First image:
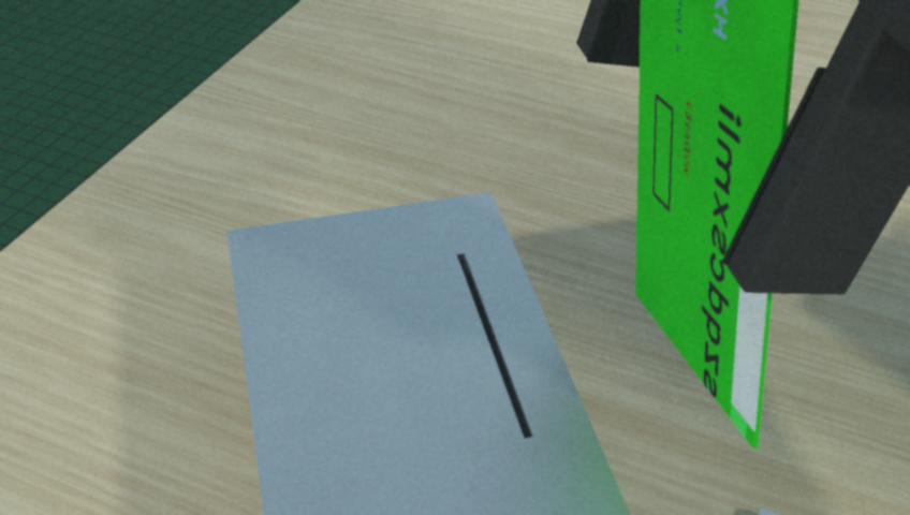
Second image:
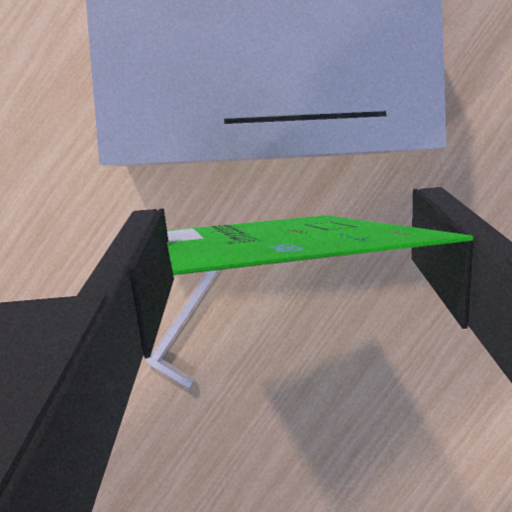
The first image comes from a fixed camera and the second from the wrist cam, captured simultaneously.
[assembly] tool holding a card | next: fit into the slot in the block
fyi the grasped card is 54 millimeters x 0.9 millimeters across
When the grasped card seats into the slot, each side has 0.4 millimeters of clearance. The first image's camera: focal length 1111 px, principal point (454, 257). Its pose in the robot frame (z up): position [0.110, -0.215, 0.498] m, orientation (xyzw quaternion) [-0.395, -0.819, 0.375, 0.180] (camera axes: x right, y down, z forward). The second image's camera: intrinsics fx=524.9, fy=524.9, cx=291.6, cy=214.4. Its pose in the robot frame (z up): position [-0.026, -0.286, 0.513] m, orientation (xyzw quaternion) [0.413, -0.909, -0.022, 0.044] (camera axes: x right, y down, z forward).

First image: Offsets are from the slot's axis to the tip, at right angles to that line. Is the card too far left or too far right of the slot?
right
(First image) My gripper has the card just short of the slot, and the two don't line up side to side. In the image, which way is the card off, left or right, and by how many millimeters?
Right, 40.0 mm
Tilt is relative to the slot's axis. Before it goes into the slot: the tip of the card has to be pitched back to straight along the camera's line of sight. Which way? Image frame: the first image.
Away from the lens
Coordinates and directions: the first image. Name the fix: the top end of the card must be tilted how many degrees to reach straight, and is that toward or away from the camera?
10 degrees toward the camera
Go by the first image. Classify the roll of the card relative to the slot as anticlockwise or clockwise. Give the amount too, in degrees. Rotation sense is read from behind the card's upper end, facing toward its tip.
Anticlockwise, 1 degree
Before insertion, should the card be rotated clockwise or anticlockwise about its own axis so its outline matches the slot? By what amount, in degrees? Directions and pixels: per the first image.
Clockwise, 1 degree
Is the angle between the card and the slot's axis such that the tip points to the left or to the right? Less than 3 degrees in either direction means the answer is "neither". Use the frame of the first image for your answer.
Right
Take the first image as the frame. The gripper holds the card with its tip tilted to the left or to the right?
The tip is tilted to the right.
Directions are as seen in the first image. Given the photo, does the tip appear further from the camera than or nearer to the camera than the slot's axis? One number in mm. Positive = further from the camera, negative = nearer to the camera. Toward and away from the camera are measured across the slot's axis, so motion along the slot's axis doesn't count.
-6.2
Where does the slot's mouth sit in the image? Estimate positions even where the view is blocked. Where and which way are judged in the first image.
(491, 336)
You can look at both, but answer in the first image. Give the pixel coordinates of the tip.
(690, 363)
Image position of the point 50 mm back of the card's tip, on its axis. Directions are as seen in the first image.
(701, 128)
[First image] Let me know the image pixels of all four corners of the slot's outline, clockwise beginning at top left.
(457, 255), (465, 254), (532, 433), (523, 435)
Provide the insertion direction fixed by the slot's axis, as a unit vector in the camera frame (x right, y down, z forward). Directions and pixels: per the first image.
[0.00, 0.76, 0.65]
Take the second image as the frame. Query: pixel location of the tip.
(248, 223)
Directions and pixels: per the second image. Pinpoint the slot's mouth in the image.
(306, 117)
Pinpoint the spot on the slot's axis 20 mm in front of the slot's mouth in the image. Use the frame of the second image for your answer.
(312, 110)
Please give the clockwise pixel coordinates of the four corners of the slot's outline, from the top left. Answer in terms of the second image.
(226, 118), (384, 111), (384, 116), (226, 123)
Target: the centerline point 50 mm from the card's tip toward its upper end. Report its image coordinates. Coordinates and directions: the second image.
(284, 236)
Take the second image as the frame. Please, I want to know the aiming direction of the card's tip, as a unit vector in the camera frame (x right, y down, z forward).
[-0.25, -0.04, 0.97]
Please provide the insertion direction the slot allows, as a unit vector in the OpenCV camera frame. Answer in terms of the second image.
[-0.06, -0.08, 1.00]
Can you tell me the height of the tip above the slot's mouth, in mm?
5.3 mm
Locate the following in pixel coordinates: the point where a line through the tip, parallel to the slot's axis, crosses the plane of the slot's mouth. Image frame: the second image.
(248, 222)
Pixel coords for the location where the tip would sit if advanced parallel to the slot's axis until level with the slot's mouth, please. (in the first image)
(686, 382)
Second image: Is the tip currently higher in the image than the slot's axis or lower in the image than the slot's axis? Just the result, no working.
Lower
